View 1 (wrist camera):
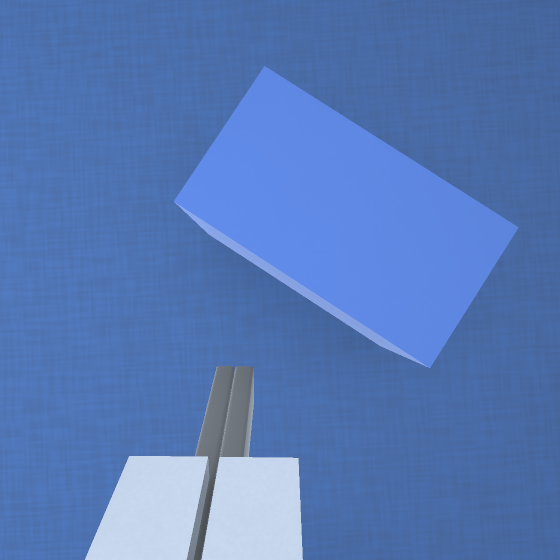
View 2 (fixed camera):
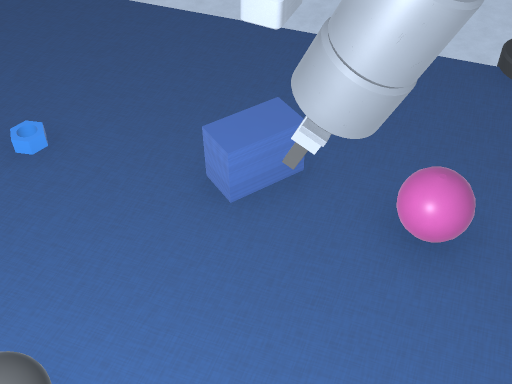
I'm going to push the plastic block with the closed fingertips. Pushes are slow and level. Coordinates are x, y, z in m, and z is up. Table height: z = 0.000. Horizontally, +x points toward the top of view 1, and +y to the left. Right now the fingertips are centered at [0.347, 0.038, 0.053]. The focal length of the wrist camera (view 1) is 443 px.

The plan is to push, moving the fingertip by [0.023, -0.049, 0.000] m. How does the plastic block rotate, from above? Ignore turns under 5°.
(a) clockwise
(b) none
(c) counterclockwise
c
